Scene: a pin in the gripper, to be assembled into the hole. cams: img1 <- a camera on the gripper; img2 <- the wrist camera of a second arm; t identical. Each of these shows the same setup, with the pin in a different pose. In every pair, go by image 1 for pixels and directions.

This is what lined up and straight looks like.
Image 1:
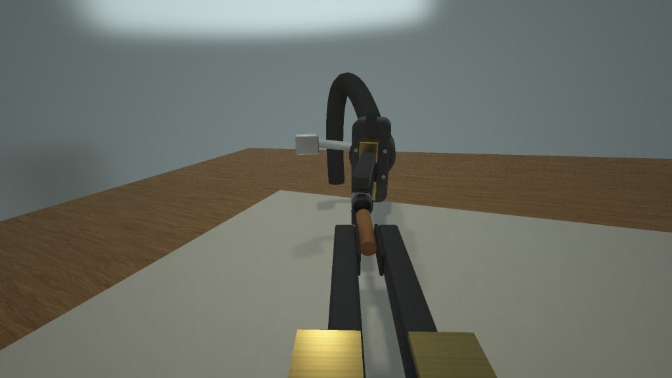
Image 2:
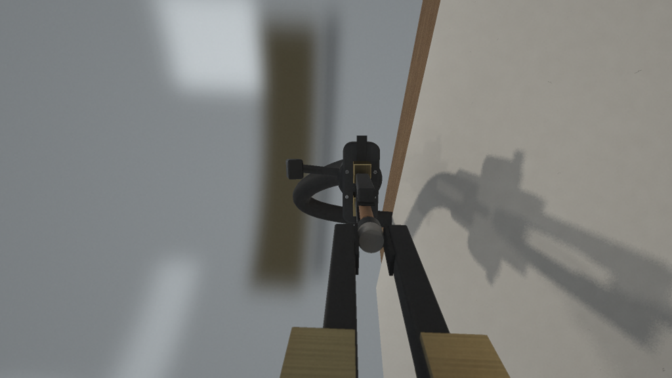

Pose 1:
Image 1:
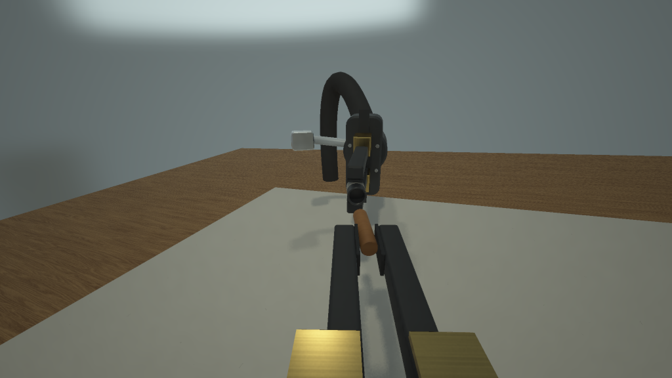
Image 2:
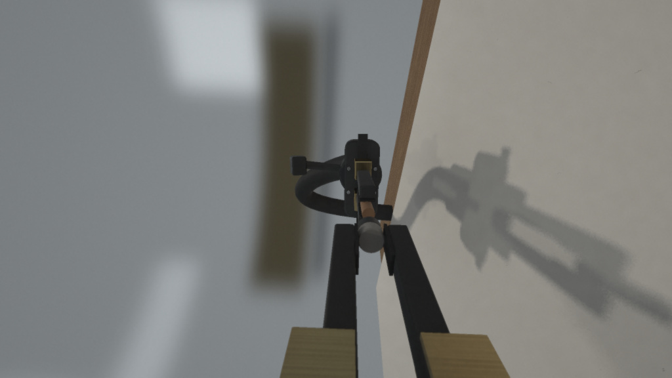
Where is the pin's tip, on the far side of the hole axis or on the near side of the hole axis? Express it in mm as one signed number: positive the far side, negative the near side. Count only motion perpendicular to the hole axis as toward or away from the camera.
2.0
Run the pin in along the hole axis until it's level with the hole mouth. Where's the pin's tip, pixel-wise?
(356, 198)
